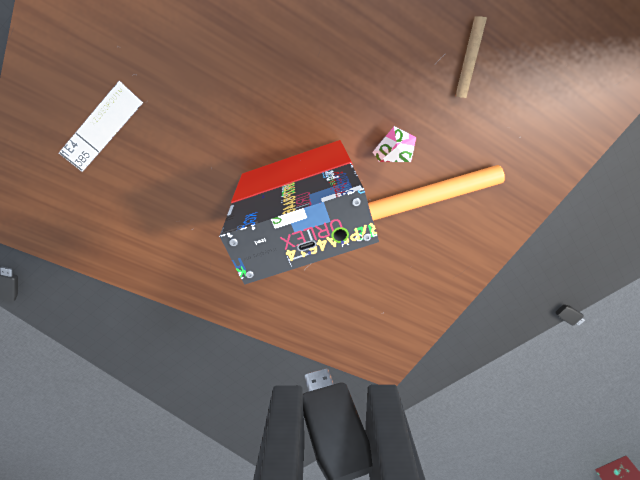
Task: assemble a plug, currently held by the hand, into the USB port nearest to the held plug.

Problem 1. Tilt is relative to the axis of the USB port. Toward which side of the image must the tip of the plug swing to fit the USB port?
Right
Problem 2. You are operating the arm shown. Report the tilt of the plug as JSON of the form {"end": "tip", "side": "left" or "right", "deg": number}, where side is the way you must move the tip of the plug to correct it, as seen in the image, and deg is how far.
{"end": "tip", "side": "right", "deg": 13.3}
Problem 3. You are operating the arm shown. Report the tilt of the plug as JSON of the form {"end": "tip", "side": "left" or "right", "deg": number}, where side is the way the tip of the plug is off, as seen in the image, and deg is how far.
{"end": "tip", "side": "left", "deg": 13.3}
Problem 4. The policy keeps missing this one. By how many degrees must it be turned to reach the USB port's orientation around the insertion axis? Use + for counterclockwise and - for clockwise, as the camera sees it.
17.6°
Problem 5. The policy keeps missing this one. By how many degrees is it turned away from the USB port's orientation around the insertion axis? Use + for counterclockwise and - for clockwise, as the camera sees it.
-17.6°
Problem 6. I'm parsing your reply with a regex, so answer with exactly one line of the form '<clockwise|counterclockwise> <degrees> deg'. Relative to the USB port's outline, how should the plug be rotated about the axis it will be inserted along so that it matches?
counterclockwise 17.6 deg
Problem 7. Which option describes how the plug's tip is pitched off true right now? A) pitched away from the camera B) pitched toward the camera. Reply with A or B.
B
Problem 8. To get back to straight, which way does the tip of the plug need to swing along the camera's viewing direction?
Away from the camera
